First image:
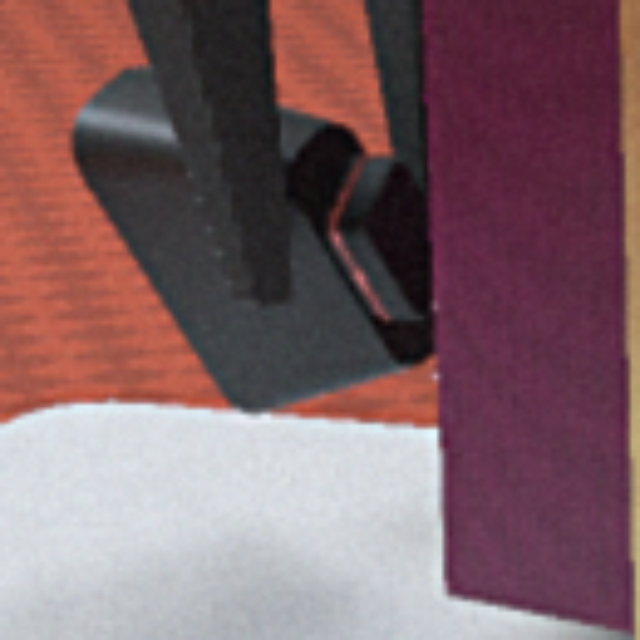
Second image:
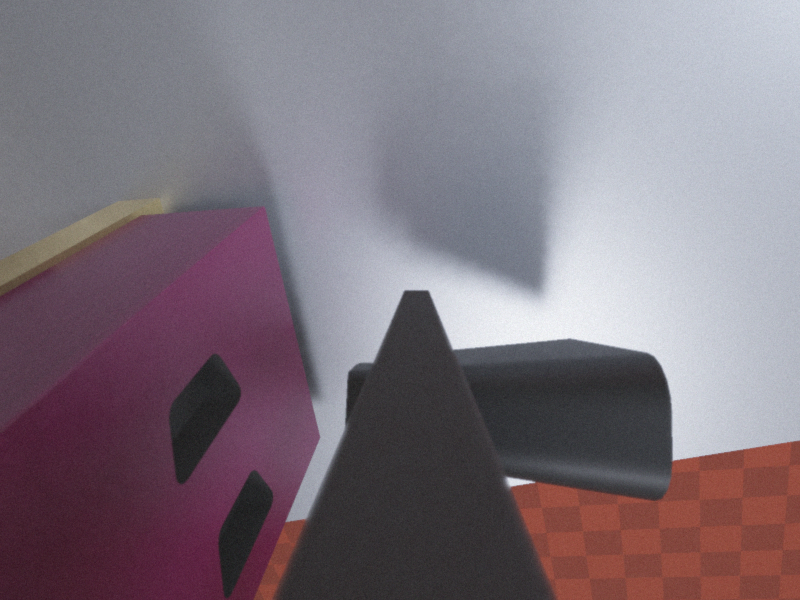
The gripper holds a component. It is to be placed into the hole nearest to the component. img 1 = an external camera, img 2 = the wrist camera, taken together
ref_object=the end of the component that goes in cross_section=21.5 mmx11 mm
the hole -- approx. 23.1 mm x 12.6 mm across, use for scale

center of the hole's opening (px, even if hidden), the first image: [549, 228]
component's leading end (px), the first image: [414, 247]
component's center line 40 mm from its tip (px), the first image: [204, 243]
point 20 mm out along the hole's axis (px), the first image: [420, 209]
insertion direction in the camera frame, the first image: [0.87, 0.12, -0.48]
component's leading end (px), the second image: [352, 398]
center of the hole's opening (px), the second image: [204, 408]
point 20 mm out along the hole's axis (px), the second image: [321, 408]
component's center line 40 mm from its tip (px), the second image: [595, 401]
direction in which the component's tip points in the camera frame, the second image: [-1.00, -0.01, 0.03]
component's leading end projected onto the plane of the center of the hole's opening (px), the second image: [223, 399]
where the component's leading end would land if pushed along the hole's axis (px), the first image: [563, 269]
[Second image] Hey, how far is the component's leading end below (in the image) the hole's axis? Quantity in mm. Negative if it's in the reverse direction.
-1.5
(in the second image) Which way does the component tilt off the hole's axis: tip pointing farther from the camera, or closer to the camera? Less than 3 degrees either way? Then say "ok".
closer
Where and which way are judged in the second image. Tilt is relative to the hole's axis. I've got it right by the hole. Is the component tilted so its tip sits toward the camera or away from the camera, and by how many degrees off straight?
Tip toward the camera, 9.6°
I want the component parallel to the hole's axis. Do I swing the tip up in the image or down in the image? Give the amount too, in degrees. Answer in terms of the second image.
down, 0.7 degrees
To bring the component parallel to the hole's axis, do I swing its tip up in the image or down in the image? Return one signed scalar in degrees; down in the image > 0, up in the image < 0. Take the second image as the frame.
0.7
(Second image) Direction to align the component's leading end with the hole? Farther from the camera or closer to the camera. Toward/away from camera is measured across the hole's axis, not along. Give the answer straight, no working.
closer
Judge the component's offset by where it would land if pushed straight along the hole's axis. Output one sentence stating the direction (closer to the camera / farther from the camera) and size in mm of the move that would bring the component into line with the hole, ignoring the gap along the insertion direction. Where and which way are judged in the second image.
Move it 5.9 mm closer to the camera.
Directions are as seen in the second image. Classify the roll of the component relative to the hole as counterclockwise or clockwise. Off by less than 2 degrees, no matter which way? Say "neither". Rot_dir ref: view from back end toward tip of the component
clockwise
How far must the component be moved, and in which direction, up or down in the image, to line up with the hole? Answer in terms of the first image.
4.7 mm up
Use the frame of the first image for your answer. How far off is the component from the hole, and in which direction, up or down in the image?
4.7 mm down
